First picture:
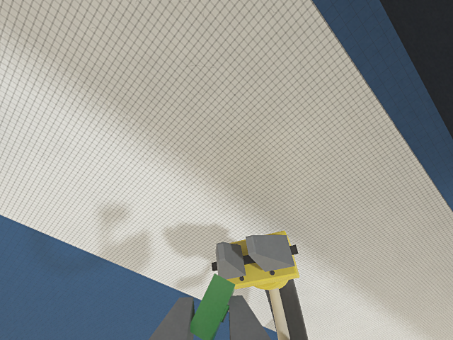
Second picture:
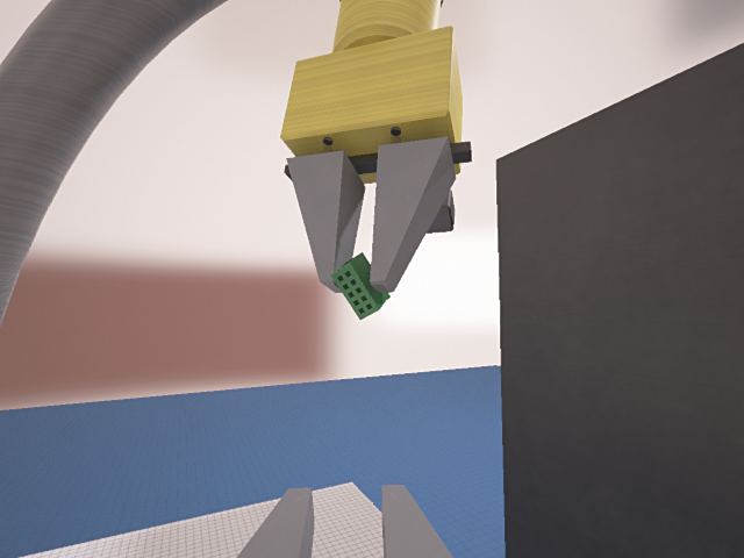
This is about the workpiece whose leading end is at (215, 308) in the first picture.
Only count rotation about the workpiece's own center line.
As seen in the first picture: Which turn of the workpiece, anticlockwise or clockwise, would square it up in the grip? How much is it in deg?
Anticlockwise, 28 degrees
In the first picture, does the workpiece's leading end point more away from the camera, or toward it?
Away
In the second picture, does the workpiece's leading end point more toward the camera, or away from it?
Toward
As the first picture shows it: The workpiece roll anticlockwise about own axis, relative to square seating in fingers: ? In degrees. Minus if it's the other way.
-28
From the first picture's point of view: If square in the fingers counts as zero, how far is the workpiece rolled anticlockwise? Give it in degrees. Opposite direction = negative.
-28
